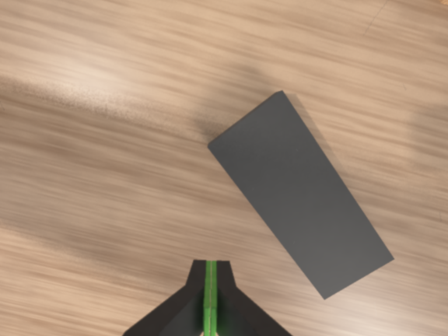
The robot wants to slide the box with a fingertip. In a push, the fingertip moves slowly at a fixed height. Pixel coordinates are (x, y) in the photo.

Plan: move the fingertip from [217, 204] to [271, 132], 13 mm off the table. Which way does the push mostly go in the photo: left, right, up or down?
up

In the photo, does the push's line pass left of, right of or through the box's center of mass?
Left of it

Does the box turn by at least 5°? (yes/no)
yes
